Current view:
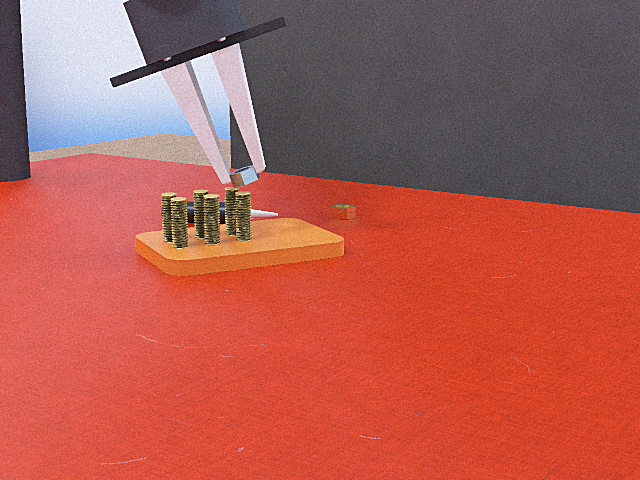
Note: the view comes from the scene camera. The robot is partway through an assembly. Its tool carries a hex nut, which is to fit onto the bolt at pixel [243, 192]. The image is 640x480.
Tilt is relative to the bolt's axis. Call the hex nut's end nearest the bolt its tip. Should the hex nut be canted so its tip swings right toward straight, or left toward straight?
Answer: Left
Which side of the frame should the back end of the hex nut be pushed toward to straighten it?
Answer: Right
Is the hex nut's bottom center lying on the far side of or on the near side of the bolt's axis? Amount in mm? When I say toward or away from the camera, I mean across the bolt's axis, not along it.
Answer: Can't tell exactly from this view: somewhere between 1.0 mm to the far side and 16.0 mm to the far side. I'd look again from closer, or from another side.
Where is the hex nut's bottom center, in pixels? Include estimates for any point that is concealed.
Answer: (247, 182)
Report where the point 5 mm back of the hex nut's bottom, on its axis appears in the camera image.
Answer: (244, 175)
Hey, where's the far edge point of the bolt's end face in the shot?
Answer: (242, 191)
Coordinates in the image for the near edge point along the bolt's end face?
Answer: (243, 194)
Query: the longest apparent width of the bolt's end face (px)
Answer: 16 px
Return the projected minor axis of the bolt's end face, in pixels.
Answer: 3 px
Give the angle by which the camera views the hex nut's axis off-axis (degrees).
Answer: 81.6°
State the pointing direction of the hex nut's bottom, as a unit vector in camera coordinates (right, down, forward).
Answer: [0.33, 0.92, 0.22]
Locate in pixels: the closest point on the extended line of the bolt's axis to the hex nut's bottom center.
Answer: (242, 184)
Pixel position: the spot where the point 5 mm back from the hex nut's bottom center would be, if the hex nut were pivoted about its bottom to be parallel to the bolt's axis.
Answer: (246, 174)
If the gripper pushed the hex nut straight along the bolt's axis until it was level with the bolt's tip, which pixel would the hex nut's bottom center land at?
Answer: (247, 190)
